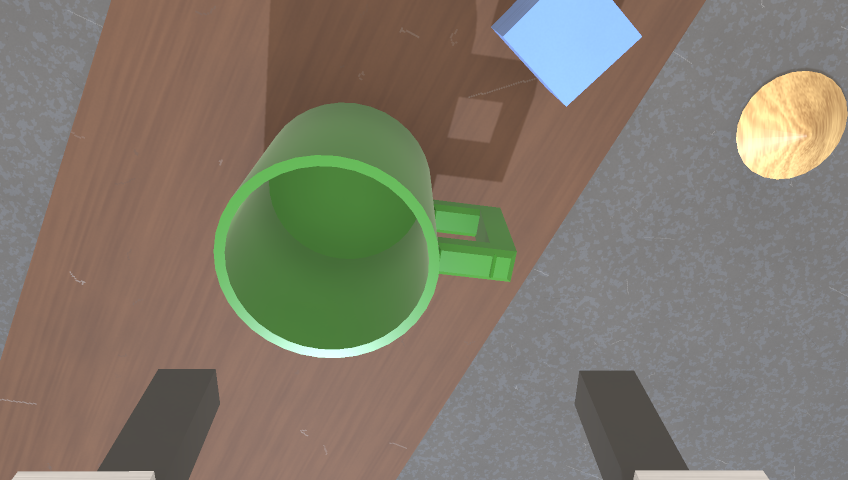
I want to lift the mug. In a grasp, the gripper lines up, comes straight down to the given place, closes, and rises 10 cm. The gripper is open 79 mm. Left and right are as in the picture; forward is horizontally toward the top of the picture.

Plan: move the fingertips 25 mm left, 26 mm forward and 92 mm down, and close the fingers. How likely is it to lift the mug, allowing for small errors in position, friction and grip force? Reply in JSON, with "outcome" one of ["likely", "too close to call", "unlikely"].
{"outcome": "unlikely"}

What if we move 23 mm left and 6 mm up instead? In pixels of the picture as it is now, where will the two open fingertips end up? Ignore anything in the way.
[103, 401] and [476, 402]

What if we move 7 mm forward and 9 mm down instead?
[225, 333] and [569, 335]

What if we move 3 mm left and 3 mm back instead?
[207, 394] and [560, 395]

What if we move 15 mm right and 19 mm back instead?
[293, 450] and [628, 450]
